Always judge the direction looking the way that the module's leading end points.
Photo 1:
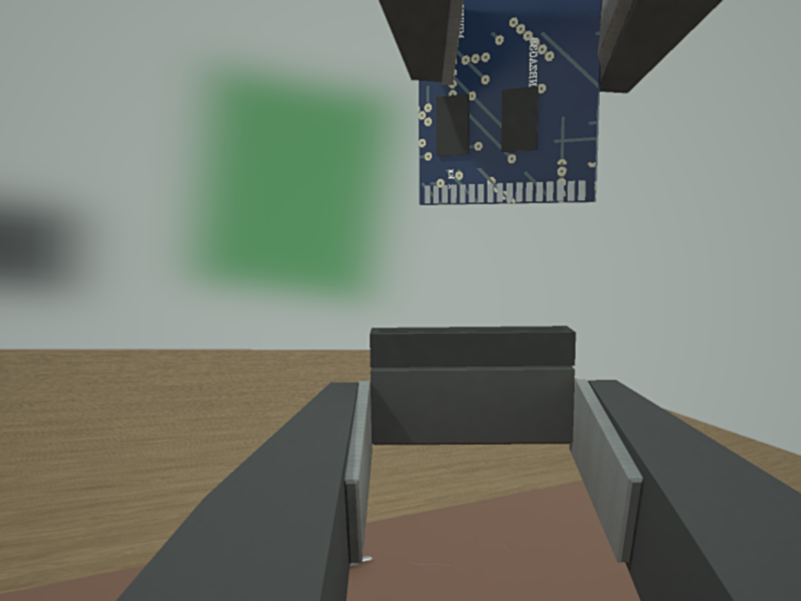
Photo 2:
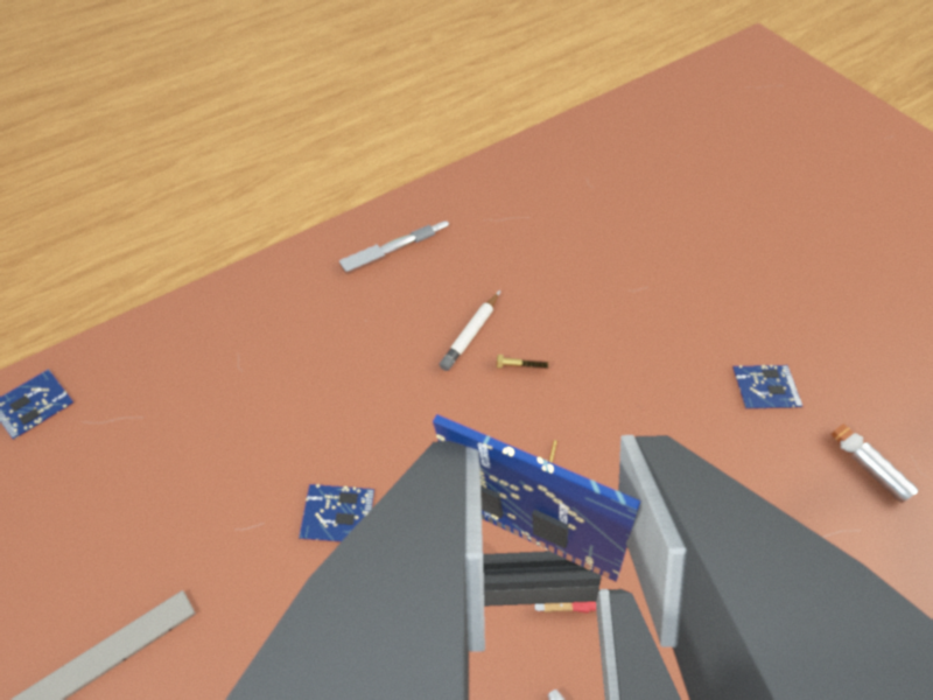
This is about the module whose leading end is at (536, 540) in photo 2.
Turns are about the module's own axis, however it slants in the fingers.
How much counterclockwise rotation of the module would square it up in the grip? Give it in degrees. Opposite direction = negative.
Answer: 28
